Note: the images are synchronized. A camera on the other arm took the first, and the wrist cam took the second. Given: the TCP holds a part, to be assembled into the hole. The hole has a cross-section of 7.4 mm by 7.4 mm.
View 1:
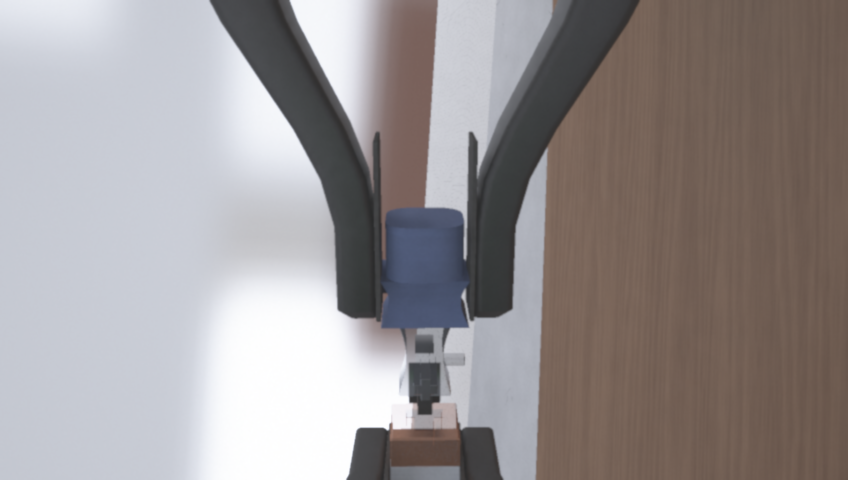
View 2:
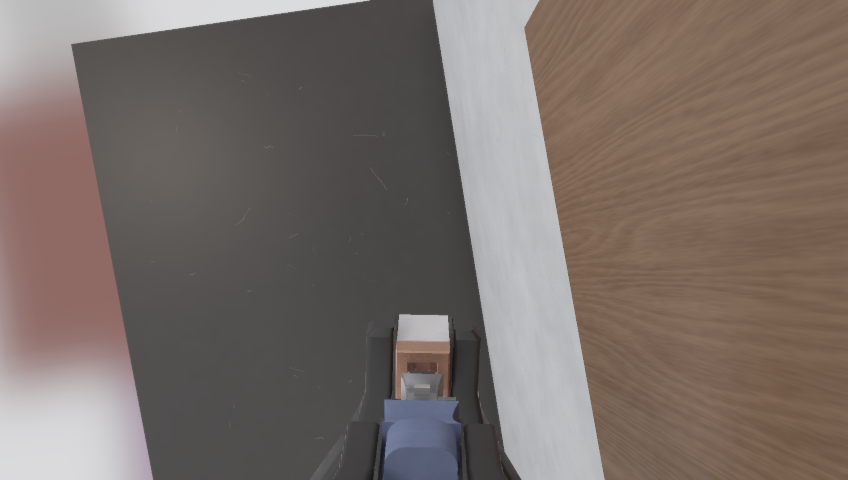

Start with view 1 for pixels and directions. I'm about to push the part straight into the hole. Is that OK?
Yes. It's lined up and straight, so push it straight in.
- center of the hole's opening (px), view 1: [424, 419]
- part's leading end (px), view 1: [424, 406]
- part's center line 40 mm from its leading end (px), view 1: [424, 218]
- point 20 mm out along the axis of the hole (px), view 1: [424, 330]
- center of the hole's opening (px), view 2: [422, 376]
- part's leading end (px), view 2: [422, 381]
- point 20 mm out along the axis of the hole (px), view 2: [421, 417]
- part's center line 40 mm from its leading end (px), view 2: [420, 478]
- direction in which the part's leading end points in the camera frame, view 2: [0.01, -0.28, 0.96]
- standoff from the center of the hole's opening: 0.29 cm
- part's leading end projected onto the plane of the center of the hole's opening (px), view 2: [422, 376]
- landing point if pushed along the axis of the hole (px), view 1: [424, 419]
